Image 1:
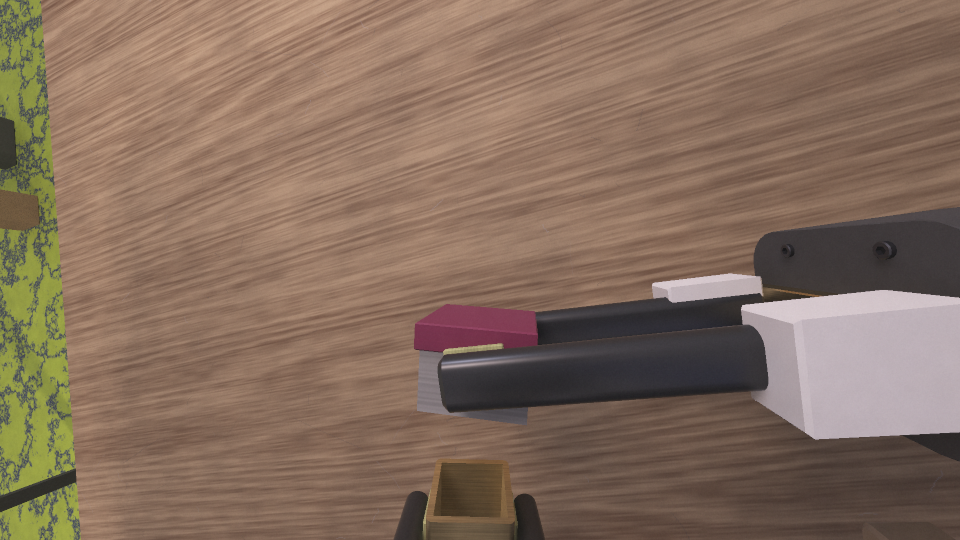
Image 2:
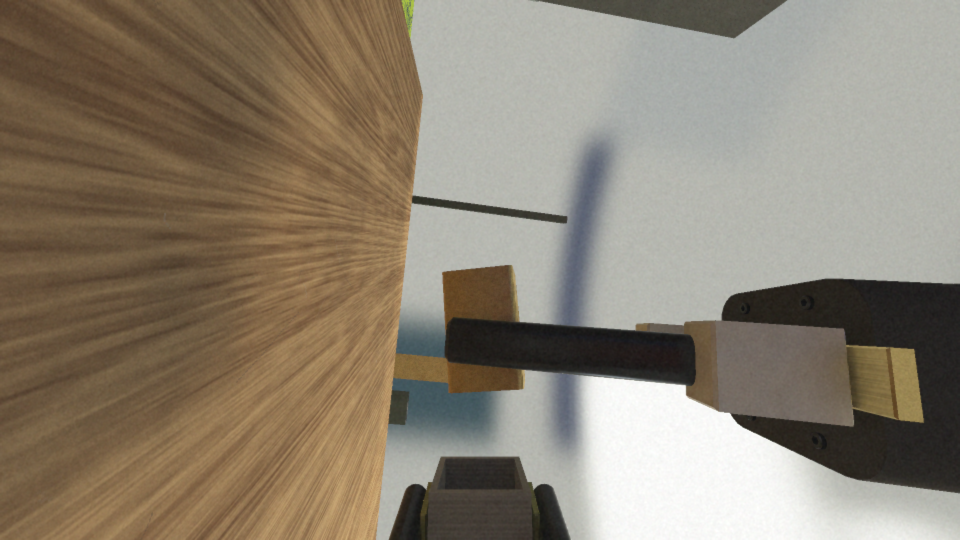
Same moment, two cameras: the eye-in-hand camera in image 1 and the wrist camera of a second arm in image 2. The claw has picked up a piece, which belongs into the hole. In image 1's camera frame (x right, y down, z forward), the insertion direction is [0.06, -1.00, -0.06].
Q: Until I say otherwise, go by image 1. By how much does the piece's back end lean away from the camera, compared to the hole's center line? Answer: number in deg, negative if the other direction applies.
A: 4

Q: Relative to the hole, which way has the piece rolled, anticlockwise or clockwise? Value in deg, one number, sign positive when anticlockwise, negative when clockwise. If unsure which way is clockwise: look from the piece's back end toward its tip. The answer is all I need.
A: -9

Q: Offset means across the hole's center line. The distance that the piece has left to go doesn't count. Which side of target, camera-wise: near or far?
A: Near.

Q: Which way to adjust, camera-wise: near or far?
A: Far.
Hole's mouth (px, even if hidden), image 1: (478, 394)
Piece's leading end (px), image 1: (471, 487)
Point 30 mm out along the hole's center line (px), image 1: (474, 469)
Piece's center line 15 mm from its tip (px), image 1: (470, 522)
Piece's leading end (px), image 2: (489, 385)
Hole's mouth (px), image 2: (480, 472)
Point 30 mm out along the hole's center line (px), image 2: (480, 395)
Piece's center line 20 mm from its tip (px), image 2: (486, 337)
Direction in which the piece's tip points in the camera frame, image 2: [0.08, 0.98, -0.18]
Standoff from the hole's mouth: 34.1 mm
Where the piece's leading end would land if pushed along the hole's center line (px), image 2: (490, 472)
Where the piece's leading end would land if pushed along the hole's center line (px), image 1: (476, 399)

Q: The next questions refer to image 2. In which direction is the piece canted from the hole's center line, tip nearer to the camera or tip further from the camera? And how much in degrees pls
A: 1° further

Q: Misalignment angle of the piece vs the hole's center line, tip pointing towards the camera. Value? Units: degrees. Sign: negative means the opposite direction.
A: -1

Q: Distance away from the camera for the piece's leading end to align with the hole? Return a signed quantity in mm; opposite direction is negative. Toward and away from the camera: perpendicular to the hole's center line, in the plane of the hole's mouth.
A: -0.3

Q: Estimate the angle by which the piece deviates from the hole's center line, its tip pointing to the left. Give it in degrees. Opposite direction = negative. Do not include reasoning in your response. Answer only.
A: -4
